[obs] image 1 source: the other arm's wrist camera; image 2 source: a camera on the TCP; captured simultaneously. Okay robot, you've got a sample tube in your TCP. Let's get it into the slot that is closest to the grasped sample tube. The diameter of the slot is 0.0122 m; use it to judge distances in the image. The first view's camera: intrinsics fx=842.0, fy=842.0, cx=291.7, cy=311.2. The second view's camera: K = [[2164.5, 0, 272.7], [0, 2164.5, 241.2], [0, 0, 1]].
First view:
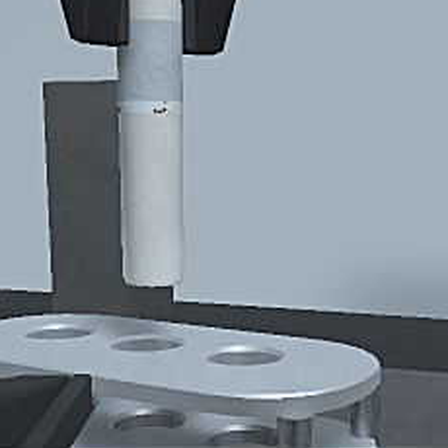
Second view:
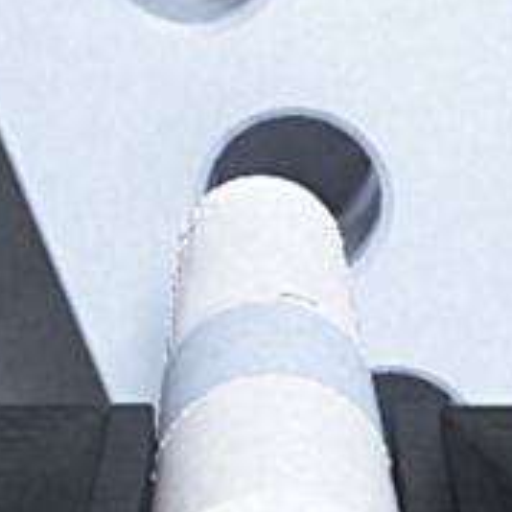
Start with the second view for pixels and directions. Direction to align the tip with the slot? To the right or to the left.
right
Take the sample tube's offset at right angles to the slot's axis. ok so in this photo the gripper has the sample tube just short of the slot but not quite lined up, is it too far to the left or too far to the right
too far to the left
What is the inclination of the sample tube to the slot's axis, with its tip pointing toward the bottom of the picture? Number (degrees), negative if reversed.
2
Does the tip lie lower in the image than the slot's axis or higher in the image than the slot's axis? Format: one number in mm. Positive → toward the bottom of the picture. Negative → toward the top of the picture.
0.5
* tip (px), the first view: [153, 281]
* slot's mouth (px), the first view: [145, 342]
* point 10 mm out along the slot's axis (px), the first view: [144, 285]
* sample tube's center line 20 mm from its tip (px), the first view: [151, 165]
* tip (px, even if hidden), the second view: [259, 254]
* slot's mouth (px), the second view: [293, 205]
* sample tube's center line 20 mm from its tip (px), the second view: [264, 344]
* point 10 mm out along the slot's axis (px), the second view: [294, 245]
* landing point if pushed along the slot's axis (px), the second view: [260, 211]
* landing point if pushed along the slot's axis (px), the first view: [155, 340]
